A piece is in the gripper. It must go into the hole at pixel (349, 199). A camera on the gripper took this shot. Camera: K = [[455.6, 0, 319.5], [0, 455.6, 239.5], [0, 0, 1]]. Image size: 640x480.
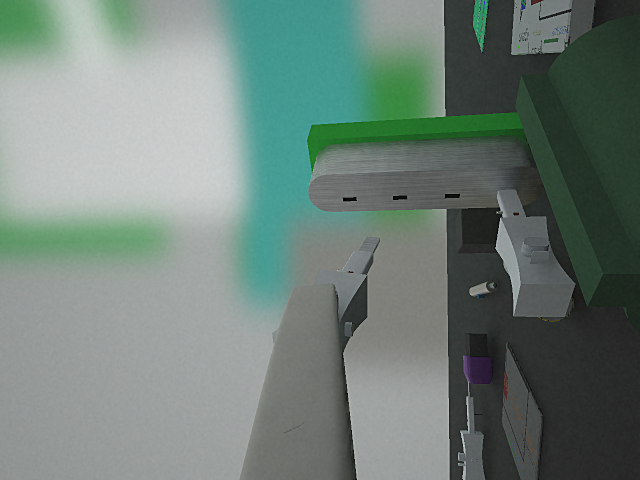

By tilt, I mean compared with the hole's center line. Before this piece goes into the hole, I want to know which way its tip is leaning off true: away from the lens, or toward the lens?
Away from the lens

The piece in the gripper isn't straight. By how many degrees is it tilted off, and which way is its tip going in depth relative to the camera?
14°, tip away from the camera

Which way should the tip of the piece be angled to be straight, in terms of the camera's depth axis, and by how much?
Toward the camera, 14°

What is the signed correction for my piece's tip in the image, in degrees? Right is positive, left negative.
-13°

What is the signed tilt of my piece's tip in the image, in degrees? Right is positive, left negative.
13°

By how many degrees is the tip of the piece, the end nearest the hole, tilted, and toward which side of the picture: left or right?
13° to the right

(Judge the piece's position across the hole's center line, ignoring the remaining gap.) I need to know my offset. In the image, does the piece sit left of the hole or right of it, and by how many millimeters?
Right of it, 11.5 mm

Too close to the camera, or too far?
Too close.

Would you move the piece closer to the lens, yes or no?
No
